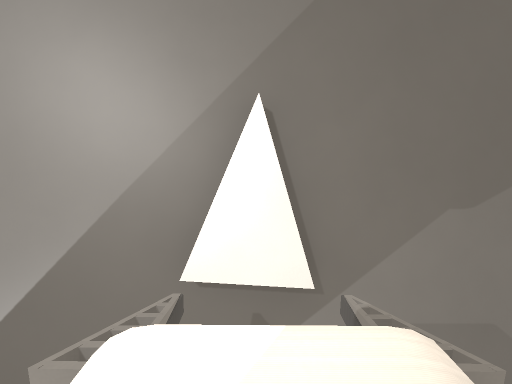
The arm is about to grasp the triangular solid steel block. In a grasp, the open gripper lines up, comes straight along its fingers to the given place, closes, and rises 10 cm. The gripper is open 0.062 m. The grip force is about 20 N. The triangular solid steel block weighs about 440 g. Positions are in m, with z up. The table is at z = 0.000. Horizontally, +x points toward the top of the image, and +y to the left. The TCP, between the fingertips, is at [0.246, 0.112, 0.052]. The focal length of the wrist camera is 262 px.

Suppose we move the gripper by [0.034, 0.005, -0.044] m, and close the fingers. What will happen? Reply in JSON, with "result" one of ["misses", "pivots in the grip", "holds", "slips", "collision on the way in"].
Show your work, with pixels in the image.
Open fingertips: [196, 216] and [304, 217]
Their height above the table: 0.008 m
Way in: clear.
The fingers overlap it by 0.008 m from their tips.
Width at the pads: 0.051 m
Once gripped, the pads press on it about 20° from head-on.
Weight: about 440 g
Center of mass: [251, 217]
The pads can hold that.
Answer: {"result": "holds"}

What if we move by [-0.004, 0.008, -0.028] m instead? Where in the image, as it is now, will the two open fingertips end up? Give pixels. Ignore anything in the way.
[181, 292] and [306, 293]

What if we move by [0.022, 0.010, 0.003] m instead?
[156, 246] and [314, 248]

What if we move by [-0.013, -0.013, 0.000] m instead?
[216, 337] and [374, 338]

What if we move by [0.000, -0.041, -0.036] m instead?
[279, 280] and [395, 281]
